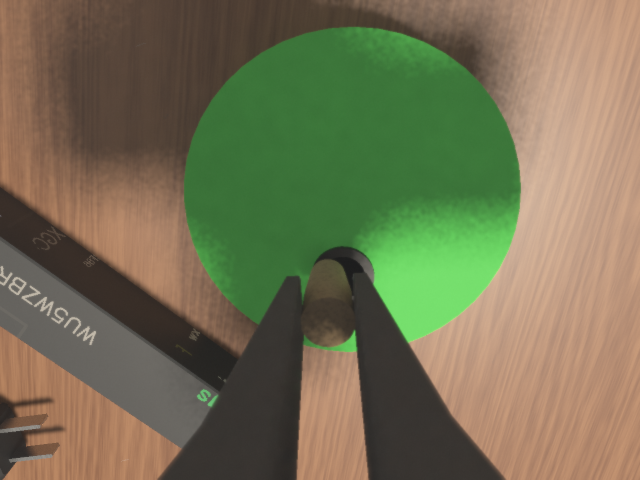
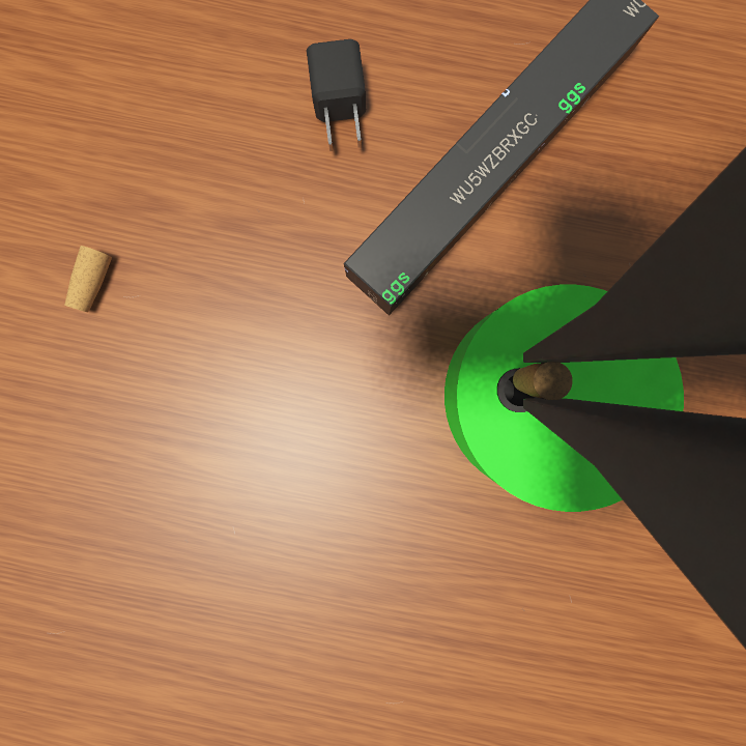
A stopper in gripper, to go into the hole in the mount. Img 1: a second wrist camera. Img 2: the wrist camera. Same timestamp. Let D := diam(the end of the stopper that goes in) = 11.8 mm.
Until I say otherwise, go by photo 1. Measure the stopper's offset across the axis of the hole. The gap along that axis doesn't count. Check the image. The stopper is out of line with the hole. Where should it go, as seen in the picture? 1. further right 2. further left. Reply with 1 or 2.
1
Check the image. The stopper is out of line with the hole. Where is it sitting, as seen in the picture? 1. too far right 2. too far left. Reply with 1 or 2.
2
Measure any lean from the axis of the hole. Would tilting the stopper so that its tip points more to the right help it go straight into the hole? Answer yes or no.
yes
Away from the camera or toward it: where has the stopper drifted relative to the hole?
Toward it
